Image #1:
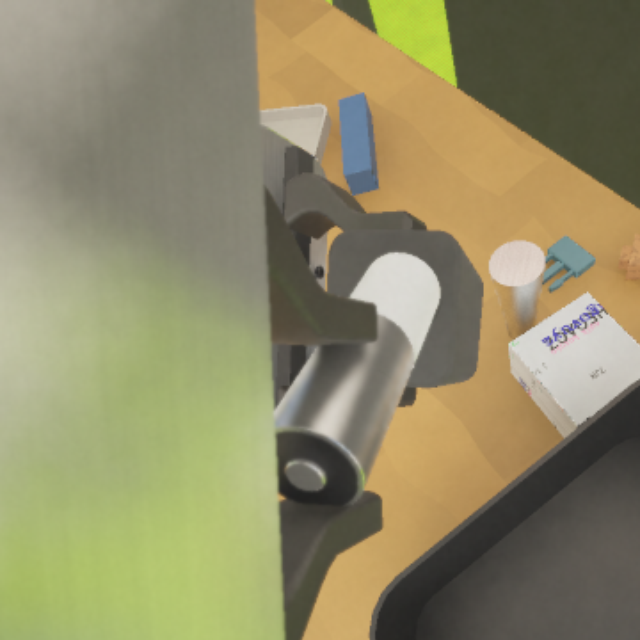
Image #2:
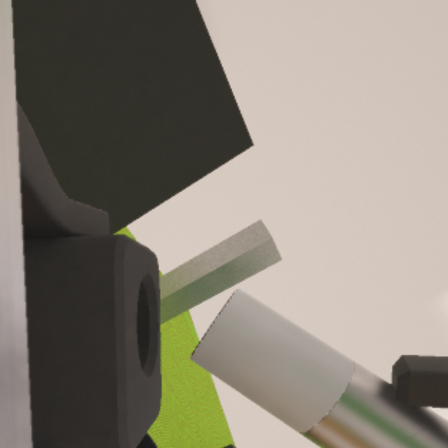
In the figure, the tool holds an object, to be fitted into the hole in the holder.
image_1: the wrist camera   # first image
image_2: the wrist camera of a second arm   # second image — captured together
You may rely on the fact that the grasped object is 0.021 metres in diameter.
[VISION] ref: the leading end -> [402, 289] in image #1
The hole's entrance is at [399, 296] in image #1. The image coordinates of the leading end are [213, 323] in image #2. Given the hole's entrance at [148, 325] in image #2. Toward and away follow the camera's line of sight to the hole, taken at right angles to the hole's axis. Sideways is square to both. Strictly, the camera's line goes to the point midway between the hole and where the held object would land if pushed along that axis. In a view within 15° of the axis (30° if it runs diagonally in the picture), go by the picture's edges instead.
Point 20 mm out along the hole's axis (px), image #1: [381, 286]
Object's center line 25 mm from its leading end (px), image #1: [376, 338]
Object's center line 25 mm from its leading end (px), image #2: [302, 381]
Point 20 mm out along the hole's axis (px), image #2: [233, 324]
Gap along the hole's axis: 15.1 mm
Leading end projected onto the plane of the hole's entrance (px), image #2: [152, 323]
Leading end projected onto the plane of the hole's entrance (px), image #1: [414, 296]

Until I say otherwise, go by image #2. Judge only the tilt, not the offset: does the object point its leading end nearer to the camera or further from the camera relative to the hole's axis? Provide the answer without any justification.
Nearer

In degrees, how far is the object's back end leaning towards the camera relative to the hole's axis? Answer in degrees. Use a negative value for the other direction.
-2

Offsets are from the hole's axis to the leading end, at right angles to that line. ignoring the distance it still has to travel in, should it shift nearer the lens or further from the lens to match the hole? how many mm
nearer the lens, 4.5 mm

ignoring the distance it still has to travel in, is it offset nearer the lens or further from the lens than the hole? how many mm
further from the lens, 4.5 mm

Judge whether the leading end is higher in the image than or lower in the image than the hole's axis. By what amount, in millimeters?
Higher, 0.4 mm

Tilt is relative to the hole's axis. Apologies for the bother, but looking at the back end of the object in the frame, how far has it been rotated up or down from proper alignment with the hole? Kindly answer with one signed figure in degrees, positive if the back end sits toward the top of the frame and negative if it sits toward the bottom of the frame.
-34°

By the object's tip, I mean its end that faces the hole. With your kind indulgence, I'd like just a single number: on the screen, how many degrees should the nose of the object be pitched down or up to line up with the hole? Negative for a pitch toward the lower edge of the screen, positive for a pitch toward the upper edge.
-34°
